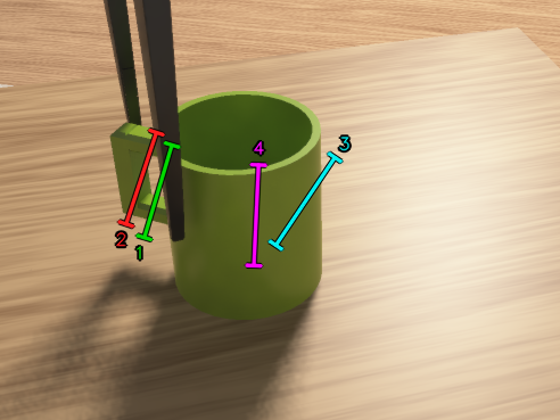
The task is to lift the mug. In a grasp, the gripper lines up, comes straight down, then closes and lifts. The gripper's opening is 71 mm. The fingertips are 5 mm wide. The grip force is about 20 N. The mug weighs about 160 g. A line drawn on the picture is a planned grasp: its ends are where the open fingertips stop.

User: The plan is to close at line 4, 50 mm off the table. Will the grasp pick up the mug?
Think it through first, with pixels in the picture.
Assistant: Open fingertips: (258, 164) and (253, 265)
Way in: clear.
The fingers overlap it by 25 mm from their tips.
Width at the pads: 5 mm
Once gripped, the pads press on it head-on.
Weight: about 160 g
Center of mass: (232, 210), 37 mm horizontally from the middle of where it's gripped
The pads can hold that.
Answer: Yes.
